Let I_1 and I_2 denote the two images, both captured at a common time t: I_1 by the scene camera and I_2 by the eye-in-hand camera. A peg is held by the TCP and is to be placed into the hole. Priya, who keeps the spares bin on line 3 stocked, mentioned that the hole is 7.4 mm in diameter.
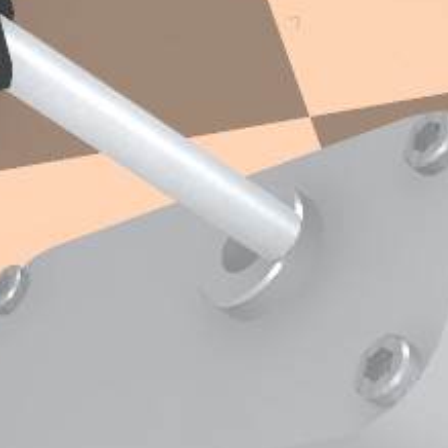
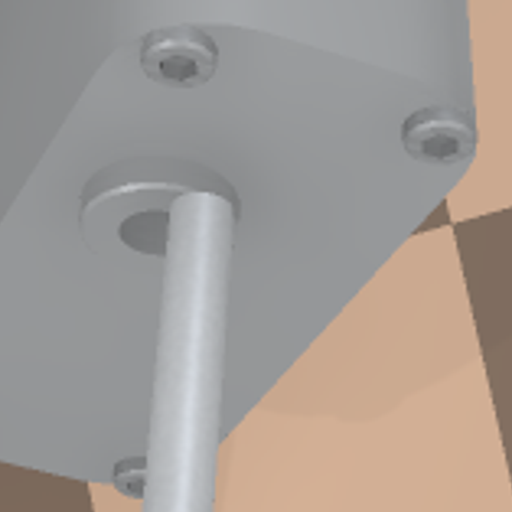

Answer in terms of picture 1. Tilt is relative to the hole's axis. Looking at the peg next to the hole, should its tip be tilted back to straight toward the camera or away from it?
Its tip should be tilted back away from the camera.

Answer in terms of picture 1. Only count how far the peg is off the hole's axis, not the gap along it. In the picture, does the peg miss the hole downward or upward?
It misses upward in the picture.

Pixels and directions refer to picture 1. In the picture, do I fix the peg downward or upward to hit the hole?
Fix it downward in the picture.

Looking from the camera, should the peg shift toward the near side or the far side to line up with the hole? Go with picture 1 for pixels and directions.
Far side
